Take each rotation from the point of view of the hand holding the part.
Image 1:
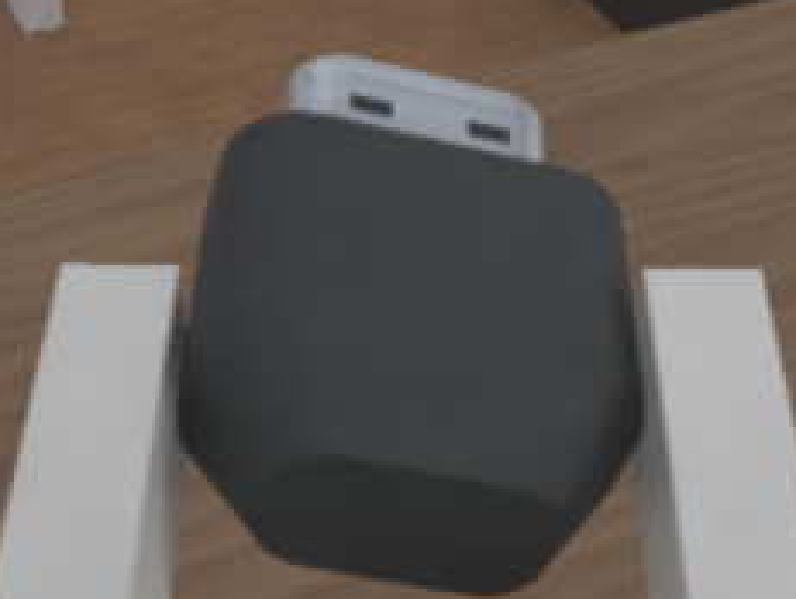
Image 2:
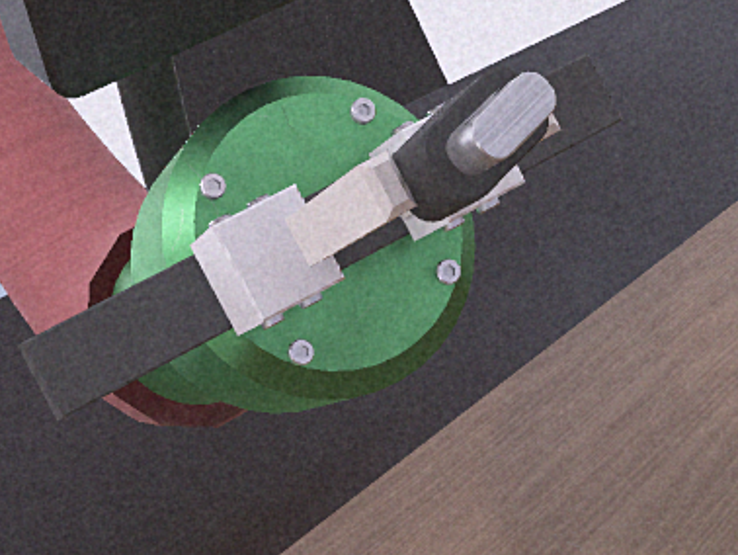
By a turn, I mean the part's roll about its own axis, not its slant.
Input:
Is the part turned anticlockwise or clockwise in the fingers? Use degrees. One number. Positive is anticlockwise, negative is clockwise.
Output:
-15.7
